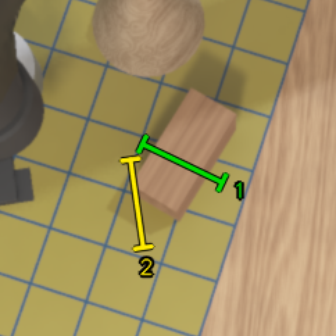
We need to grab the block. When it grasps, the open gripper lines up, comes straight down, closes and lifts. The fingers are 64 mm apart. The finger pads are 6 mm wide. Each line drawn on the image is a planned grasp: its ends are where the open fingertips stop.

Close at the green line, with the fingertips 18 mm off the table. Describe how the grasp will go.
It's held firmly, and lifts cleanly.
